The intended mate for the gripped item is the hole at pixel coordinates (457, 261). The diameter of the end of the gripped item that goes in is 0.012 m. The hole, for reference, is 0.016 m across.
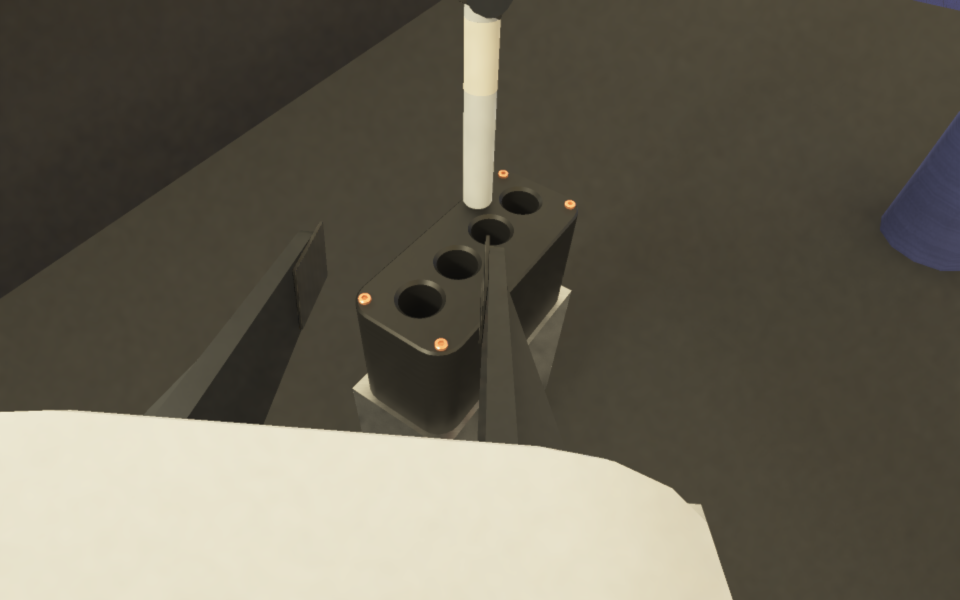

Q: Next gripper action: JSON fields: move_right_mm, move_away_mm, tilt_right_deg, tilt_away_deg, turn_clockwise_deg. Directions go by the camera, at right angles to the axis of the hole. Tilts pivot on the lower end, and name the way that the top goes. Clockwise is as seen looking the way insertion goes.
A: {"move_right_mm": -6.8, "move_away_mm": -35.6, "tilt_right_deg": 2, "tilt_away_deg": -4, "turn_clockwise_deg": 0}
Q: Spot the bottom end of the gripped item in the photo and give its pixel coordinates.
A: [477, 201]
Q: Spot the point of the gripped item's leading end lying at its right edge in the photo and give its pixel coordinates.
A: [490, 201]
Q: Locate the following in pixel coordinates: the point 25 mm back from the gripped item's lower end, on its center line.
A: [478, 148]
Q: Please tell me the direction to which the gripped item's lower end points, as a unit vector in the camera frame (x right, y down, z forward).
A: [-0.02, 0.70, 0.71]
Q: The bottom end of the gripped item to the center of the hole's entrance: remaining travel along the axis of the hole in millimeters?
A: 0.6 mm
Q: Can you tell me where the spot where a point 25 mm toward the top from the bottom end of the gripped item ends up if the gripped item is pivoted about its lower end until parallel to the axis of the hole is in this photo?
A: [480, 150]
